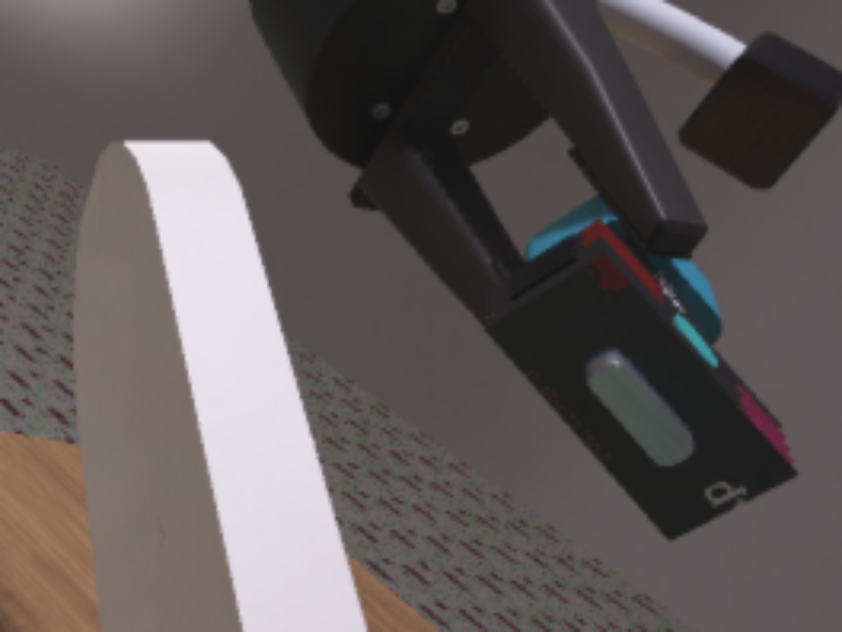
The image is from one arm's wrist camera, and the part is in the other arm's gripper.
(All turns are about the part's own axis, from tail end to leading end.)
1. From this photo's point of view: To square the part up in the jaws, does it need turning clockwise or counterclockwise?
Counterclockwise
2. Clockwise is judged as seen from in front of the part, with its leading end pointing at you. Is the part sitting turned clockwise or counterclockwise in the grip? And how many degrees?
Clockwise, 23°
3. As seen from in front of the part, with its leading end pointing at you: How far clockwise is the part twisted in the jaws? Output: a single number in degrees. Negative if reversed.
23
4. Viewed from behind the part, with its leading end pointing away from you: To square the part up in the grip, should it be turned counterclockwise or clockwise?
Clockwise
